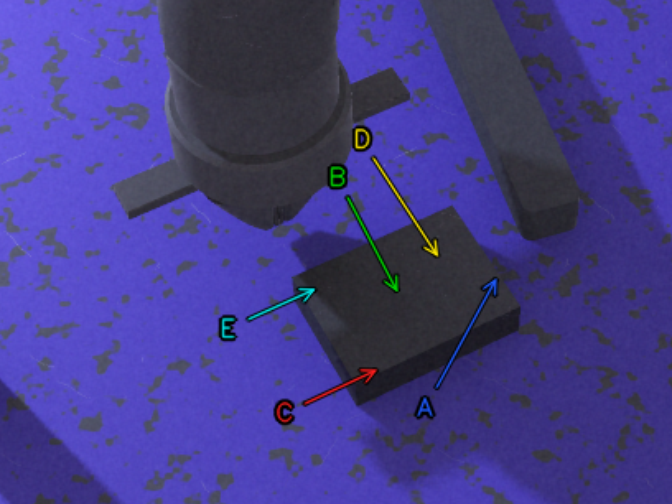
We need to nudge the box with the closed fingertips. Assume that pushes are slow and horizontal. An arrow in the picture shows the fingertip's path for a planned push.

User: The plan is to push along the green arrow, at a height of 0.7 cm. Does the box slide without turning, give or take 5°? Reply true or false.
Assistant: true
